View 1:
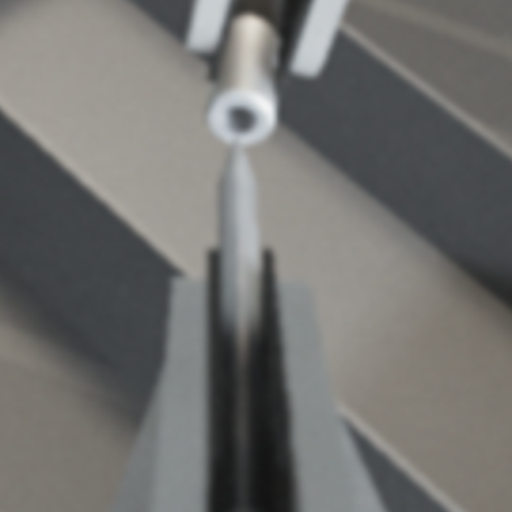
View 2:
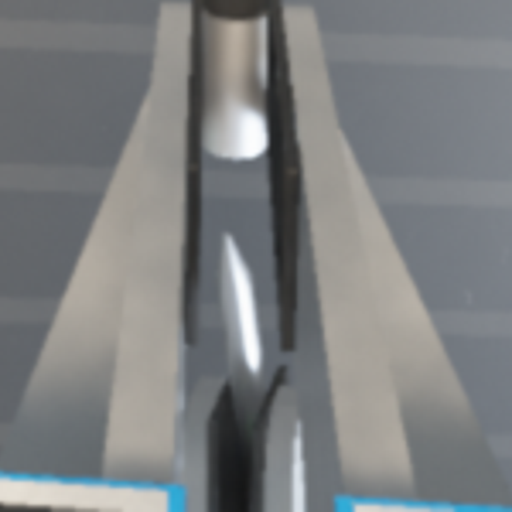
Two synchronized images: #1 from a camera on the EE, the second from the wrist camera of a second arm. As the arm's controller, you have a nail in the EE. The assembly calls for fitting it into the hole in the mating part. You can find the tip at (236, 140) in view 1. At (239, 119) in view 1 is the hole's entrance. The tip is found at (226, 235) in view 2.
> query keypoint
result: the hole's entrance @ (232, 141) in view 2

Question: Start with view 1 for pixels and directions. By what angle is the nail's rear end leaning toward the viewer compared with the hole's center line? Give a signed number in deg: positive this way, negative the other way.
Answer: -13
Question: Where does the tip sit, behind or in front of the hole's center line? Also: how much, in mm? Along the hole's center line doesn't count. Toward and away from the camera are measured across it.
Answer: In front, 4.5 mm
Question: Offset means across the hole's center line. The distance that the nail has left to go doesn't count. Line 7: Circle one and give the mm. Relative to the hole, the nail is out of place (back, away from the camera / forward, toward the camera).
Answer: Forward, toward the camera, 4.5 mm
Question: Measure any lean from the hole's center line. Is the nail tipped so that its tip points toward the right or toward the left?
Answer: Its tip points toward the left.
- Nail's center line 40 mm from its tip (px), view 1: (242, 468)
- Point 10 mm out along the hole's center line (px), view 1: (233, 171)
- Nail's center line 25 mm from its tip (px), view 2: (249, 390)
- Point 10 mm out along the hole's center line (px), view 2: (231, 217)
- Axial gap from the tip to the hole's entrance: 9.5 mm
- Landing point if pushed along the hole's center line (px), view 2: (227, 160)
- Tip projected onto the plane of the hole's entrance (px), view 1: (241, 91)
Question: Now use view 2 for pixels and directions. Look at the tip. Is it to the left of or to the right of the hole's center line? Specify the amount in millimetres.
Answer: Left, 0.6 mm
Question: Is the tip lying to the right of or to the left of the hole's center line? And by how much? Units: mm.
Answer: Left, 0.6 mm
